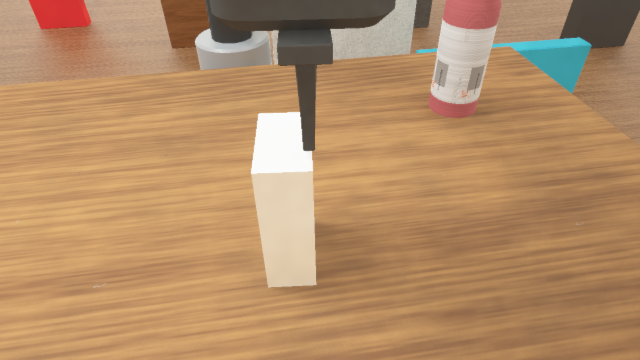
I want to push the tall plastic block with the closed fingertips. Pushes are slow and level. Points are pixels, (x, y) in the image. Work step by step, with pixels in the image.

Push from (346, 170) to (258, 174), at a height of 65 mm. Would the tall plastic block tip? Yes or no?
Center of mass: (288, 201)
The push is 65 mm up, and the edge of the base is 14 mm past the center of mass.
Tipping takes table friction over about 0.2, and most tables have more.
Answer: Yes
